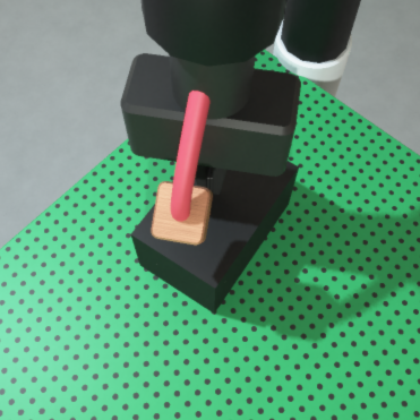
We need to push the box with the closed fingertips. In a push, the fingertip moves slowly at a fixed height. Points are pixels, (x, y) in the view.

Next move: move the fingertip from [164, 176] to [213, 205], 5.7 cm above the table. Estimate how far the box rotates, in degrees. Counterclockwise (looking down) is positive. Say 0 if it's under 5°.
0
